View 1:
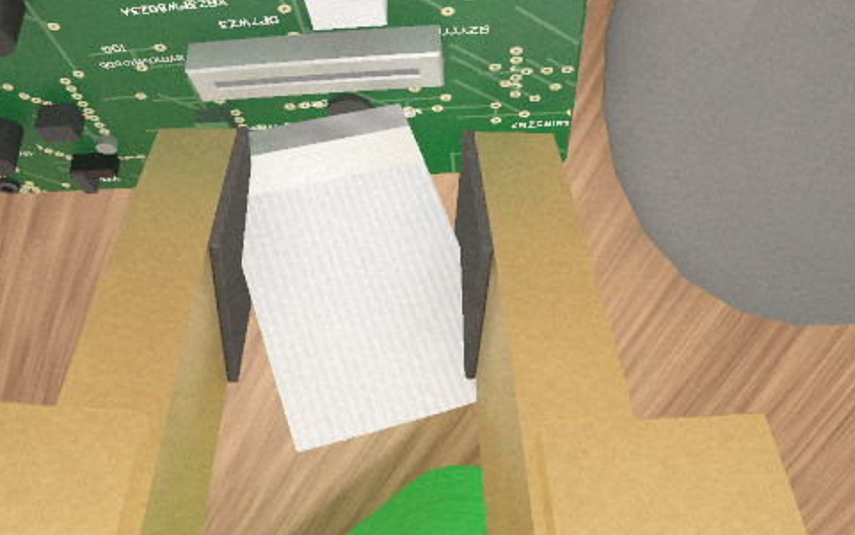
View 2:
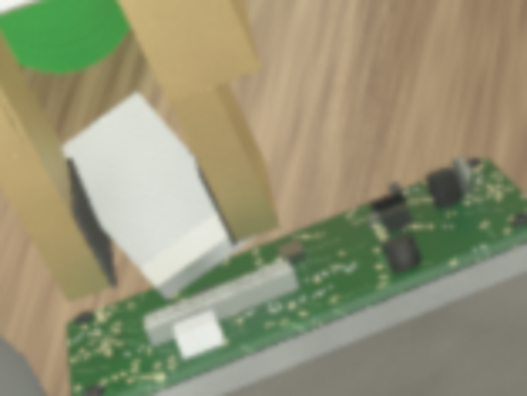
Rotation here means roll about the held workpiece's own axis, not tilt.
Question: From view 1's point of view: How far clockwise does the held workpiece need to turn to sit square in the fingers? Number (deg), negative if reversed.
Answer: -8
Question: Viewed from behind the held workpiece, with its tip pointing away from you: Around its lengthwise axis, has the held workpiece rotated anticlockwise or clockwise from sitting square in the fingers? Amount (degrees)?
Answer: Clockwise, 8°
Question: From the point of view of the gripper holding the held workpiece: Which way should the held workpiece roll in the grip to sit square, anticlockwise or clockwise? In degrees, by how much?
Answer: Anticlockwise, 8°
